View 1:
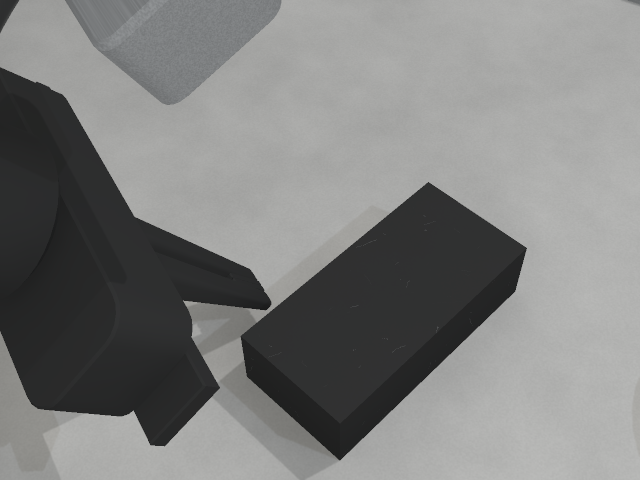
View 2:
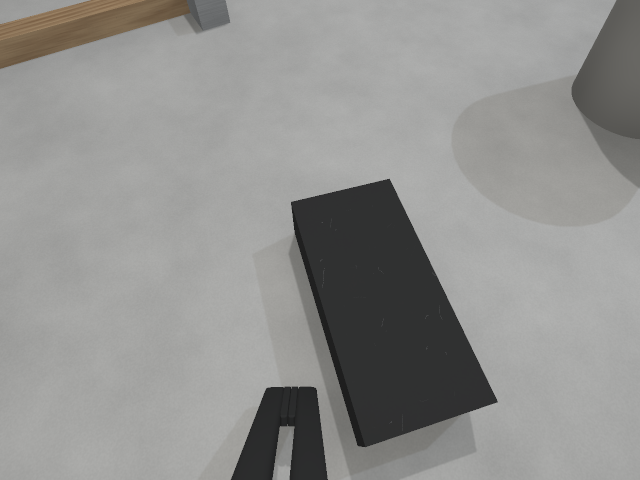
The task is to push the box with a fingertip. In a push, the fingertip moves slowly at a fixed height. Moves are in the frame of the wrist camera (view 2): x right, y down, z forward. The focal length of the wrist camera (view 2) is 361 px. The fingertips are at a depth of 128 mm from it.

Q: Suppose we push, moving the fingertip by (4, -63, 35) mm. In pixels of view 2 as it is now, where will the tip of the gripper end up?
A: (307, 219)

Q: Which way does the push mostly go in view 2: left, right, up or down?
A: up

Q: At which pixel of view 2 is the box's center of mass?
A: (375, 299)

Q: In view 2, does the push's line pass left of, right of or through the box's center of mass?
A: Left of it

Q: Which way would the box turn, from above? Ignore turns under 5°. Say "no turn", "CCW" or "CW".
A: CW

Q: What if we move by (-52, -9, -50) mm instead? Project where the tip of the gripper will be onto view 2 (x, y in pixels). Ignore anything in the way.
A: (30, 446)

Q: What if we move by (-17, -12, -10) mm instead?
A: (237, 368)
